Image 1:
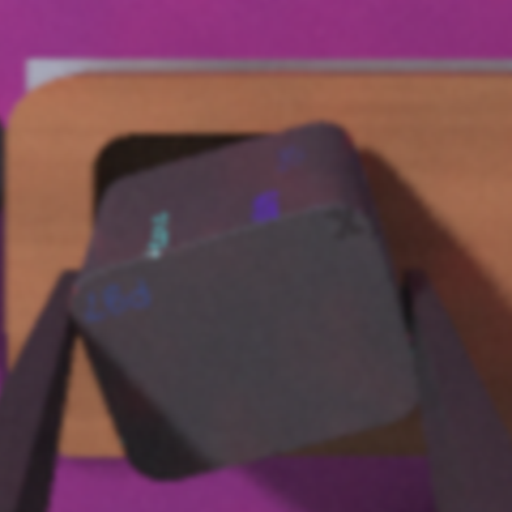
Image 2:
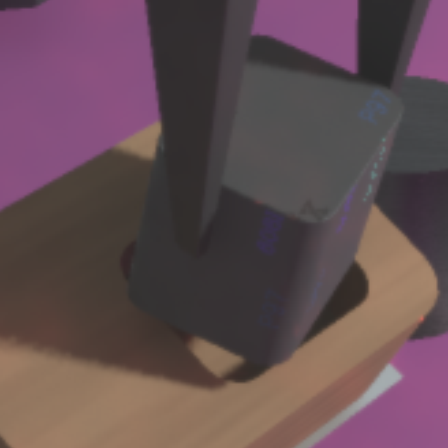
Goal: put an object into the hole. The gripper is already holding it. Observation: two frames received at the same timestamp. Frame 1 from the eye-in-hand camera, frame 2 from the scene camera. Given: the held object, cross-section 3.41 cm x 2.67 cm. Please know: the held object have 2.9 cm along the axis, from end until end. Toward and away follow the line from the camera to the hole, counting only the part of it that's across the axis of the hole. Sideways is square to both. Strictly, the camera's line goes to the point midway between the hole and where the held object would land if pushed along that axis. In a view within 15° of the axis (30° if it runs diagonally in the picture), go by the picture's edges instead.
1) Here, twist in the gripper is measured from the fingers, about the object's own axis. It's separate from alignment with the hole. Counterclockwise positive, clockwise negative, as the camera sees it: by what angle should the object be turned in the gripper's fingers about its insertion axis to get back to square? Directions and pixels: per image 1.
-18°
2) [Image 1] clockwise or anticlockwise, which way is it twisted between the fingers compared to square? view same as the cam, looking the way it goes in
anticlockwise
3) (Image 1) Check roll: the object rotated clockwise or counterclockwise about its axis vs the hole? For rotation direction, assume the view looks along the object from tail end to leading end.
counterclockwise
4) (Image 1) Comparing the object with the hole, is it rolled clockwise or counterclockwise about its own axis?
counterclockwise
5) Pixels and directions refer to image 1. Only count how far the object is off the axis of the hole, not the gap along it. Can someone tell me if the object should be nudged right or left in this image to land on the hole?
It should be nudged left.
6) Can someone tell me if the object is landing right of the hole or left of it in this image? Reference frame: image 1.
It's landing right of it.
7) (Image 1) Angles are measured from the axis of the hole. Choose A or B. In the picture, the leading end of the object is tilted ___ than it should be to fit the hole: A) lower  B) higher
B
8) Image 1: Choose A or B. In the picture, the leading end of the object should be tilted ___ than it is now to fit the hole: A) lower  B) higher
A
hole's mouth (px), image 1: [225, 239]
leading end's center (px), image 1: [249, 242]
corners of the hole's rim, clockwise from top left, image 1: [90, 132], [360, 132], [360, 345], [91, 345]
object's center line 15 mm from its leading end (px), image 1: [248, 291]
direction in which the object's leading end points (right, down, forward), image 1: [0.01, -0.27, 0.96]
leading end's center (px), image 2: [244, 270]
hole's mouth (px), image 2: [248, 274]
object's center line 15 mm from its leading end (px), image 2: [264, 198]
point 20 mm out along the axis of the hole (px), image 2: [295, 198]
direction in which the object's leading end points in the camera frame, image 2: [-0.21, 0.65, 0.73]
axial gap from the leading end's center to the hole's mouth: 4 mm
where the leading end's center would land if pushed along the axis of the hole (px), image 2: [235, 284]
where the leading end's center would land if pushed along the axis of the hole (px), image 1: [249, 237]
